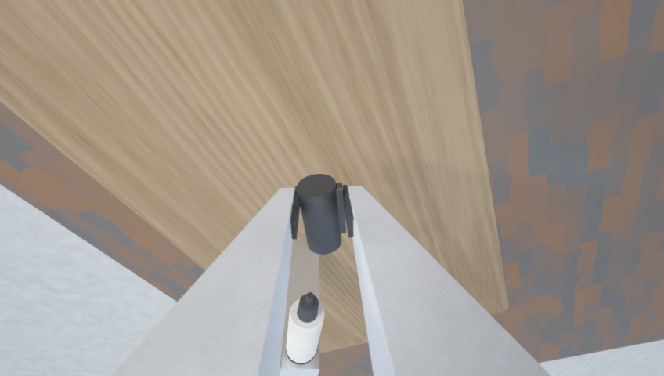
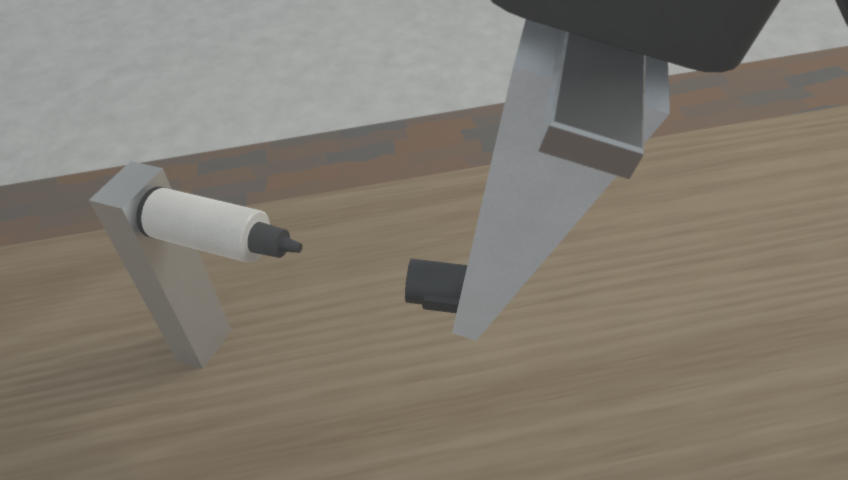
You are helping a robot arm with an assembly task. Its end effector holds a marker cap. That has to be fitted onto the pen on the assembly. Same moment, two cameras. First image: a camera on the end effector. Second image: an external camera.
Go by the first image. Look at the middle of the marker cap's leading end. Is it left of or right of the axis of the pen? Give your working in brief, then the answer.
Leading end at (324,241), pen at (310,295)
Gap along the axis ≈ 42.0 mm
Pushed straight on, it lands at (314,295)
Its miss has a component of 4.2 px right
Scale that way ≈ 1.94 px/mm
Offset = 4.2 / 1.94 = 2.2 mm
Answer: right

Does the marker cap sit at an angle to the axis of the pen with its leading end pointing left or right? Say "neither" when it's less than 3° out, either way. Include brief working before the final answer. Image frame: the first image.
Leading end at (324,241)
30 mm back along its center line: (316,185)
If it were straight, that would be at (334,189)
The difference has a component of 18.6 px left
At about 2.69 px/mm, that's 18.6 / 2.69 = 6.9 mm
Its back end leans asin(6.9 / 30) = 13° that way, so its leading end points right
Answer: right

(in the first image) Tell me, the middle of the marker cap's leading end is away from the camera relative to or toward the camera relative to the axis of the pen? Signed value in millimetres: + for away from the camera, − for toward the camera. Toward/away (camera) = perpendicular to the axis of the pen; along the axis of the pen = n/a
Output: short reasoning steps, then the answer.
The first image: leading end at (324,241), pen at (310,295)
The second image: leading end at (408,280), pen at (300,248)
Let g be the gap along the axis, d the offset away from the first image's camera, and s the offset to the right in the first image
s ≈ 2.2 mm
In the first image it looks 22.2 mm out along the axis: 0.52 g + 0.85 d - 0.01 s = 22.2
In the second image it looks 36.8 mm out along the axis: 0.89 g + 0.31 d - 0.34 s = 36.8
Solving: g = 42.0 mm, d = 0.4 mm
Answer: 0.4

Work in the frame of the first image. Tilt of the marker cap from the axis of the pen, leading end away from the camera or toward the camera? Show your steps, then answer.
Leading end at (324,241)
30 mm back along its center line: (316,185)
If it were straight, that would be at (334,189)
The difference has a component of 2.3 px away from the camera
At about 1.71 px/mm, that's 2.3 / 1.71 = 1.3 mm
Its back end leans asin(1.3 / 30) = 2° that way, so its leading end points toward the camera
Answer: toward

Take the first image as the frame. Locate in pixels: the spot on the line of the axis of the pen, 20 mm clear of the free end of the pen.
(314,272)

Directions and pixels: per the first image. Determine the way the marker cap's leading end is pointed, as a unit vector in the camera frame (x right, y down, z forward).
[0.09, 0.81, 0.58]

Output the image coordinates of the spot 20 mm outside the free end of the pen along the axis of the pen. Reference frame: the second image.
(351,260)

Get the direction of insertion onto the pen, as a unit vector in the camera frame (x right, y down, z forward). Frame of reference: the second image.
[-0.93, -0.22, 0.29]

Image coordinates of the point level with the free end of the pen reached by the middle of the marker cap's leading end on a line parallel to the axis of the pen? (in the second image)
(297,252)

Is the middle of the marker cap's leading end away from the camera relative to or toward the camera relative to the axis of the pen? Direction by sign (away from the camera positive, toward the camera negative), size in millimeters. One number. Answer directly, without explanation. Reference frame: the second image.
-1.4

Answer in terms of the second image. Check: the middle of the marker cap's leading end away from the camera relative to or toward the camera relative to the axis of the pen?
toward
